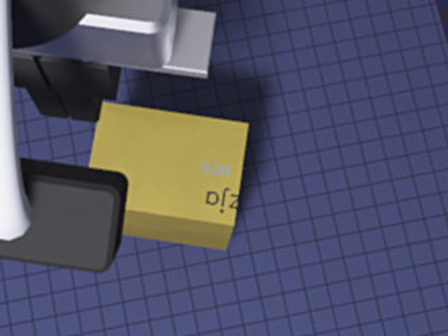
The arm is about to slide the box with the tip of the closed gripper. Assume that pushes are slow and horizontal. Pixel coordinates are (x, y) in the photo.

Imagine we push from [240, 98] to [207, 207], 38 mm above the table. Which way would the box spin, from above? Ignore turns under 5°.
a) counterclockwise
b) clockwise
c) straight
b
